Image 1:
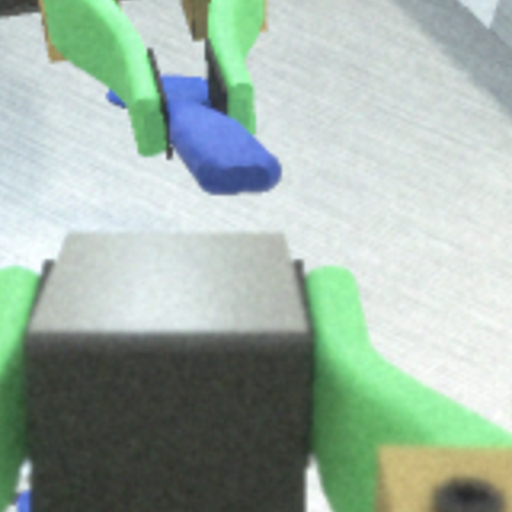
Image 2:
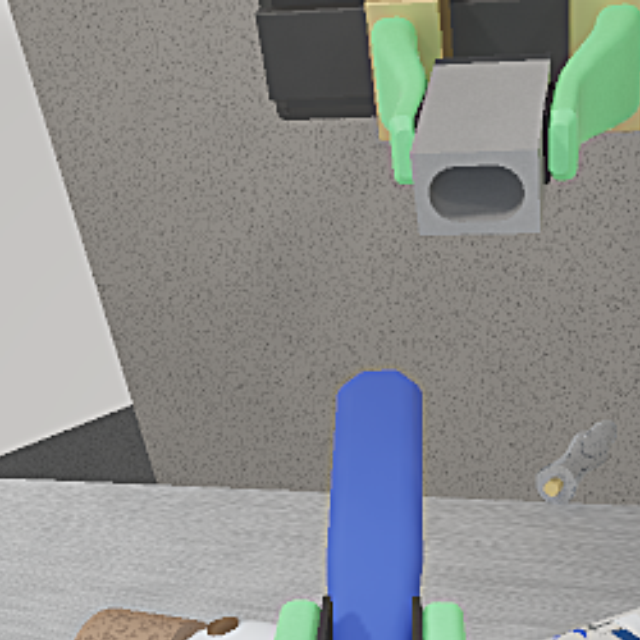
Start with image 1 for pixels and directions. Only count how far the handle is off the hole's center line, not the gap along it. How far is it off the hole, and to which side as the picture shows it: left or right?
9.2 mm to the right
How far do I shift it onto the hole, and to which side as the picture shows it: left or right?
9.2 mm to the left
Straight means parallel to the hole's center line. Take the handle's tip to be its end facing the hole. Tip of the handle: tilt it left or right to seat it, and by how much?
Left by 8°
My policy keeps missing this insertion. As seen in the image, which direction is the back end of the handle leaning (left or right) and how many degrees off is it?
Left, 8 degrees
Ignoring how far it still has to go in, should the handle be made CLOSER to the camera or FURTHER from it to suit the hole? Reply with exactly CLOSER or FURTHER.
FURTHER
